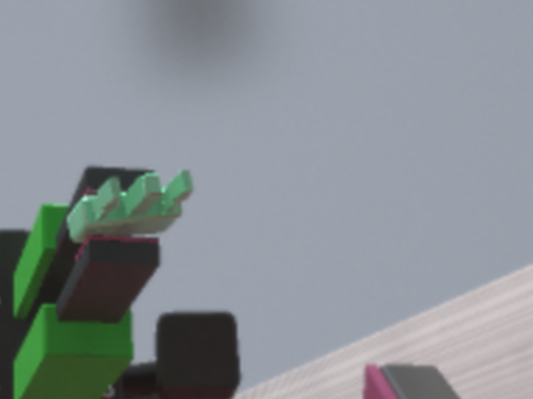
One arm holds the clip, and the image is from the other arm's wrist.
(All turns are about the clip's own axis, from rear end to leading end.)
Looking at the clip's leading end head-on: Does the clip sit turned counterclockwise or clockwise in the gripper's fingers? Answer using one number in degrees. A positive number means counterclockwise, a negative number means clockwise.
11
